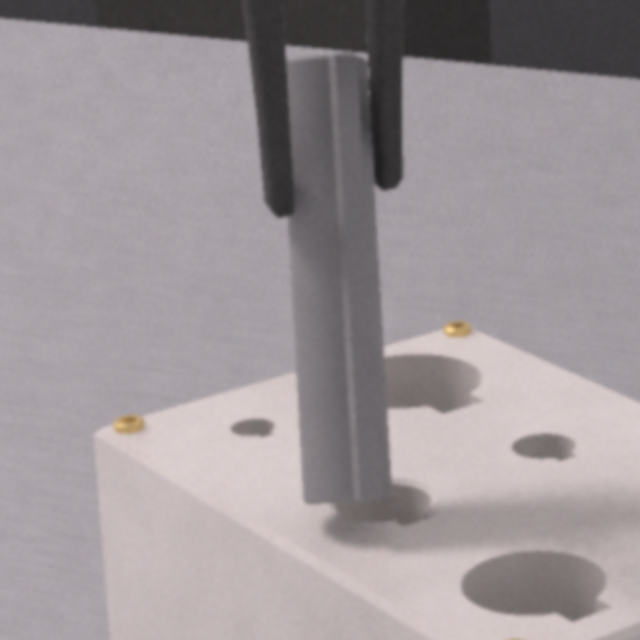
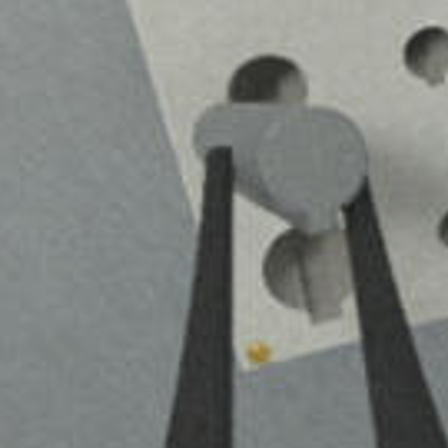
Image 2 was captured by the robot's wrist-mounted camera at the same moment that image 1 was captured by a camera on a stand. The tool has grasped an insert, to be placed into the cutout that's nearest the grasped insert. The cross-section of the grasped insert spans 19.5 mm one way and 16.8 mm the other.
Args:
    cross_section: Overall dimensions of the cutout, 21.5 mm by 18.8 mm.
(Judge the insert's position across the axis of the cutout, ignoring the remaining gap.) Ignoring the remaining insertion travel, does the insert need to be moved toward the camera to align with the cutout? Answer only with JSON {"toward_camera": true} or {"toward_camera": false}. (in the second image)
{"toward_camera": true}

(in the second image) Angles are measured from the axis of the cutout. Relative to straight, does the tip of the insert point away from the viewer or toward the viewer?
away

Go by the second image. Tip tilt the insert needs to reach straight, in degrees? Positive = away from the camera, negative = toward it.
-19°

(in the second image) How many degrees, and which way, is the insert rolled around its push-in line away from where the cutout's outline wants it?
9° clockwise.

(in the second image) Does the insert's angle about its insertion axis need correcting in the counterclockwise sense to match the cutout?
Yes.
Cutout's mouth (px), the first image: [383, 499]
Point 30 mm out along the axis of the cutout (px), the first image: [376, 353]
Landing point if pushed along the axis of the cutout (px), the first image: [349, 525]

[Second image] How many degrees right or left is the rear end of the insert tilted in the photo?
10° right.

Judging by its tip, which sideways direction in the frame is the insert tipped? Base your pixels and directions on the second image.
Left
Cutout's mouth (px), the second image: [268, 95]
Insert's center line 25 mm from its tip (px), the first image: [340, 367]
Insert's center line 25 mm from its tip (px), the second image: [247, 143]
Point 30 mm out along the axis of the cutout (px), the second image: [282, 147]
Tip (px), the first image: [348, 500]
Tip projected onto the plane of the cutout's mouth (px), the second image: [227, 129]

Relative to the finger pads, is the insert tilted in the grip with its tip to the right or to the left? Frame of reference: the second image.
Left
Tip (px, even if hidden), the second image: [228, 138]
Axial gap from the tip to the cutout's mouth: 5 mm

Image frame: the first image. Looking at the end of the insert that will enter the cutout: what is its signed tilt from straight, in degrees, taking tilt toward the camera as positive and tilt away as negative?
22°

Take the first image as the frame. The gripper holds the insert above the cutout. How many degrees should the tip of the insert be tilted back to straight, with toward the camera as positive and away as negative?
-22°
